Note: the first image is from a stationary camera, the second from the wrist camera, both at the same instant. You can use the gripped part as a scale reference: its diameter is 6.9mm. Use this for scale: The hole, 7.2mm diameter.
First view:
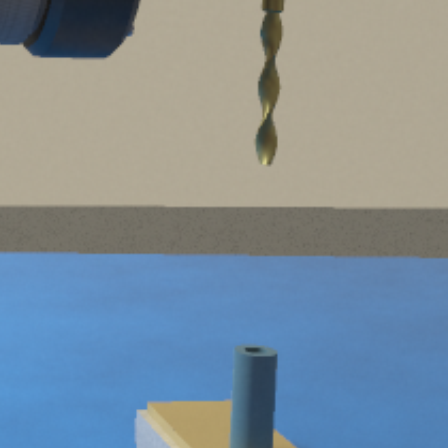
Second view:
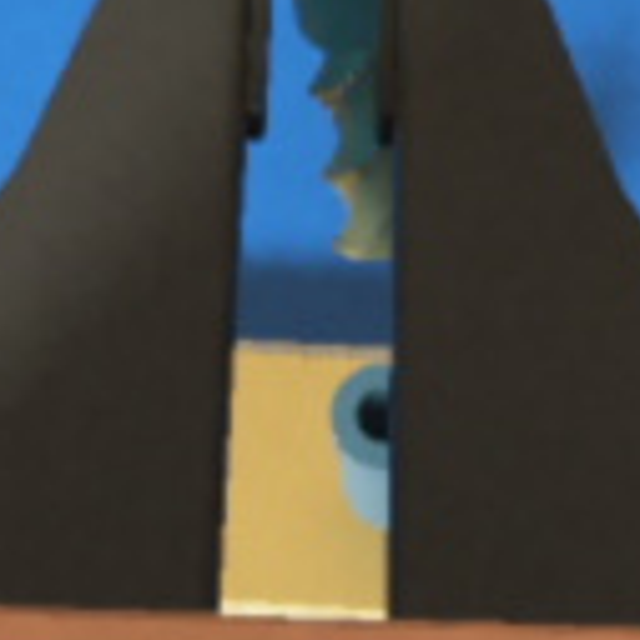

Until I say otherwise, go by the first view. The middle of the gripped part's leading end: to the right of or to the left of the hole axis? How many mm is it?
0 mm
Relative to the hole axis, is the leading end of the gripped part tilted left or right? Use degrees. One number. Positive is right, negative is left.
0
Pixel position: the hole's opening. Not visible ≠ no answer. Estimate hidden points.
(255, 350)
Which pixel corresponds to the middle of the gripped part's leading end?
(265, 163)
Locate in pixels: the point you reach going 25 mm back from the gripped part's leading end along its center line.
(269, 84)
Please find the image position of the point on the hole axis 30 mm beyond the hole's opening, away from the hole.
(260, 255)
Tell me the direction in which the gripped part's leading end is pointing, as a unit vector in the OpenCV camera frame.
[-0.04, 1.00, 0.02]
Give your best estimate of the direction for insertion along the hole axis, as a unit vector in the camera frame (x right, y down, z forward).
[-0.05, 1.00, 0.03]
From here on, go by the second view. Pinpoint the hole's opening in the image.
(384, 415)
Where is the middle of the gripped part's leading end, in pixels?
(367, 245)
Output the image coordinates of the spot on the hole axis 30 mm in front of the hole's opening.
(376, 339)
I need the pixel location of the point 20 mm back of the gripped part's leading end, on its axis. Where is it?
(358, 164)
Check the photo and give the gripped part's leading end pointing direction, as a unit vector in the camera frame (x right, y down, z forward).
[0.06, 0.50, 0.87]
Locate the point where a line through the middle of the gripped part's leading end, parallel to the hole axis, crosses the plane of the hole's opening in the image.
(384, 415)
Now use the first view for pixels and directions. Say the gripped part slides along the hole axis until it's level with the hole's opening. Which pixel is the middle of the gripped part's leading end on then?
(255, 350)
